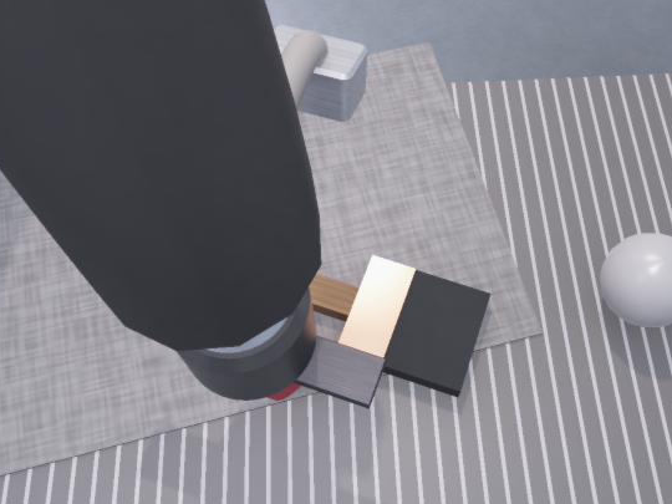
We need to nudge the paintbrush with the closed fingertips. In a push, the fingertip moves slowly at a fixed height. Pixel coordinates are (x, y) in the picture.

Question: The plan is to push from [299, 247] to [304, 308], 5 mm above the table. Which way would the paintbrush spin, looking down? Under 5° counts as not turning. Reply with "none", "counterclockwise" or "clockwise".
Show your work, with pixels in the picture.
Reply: In the picture, it goes mostly down.
The center of mass is at [368, 309].
The push's line passes left of the center of mass.
Pushing down, left of the center of mass, turns it counterclockwise.
Answer: counterclockwise
